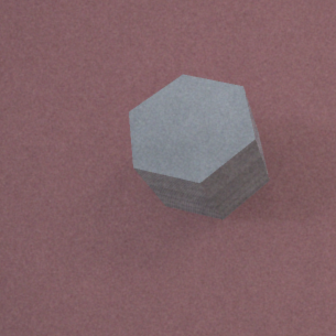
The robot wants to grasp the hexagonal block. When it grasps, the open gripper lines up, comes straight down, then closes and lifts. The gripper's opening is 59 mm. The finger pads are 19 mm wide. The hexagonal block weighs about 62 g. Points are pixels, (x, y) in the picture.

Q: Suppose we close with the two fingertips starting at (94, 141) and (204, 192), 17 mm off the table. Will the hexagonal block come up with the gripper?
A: No
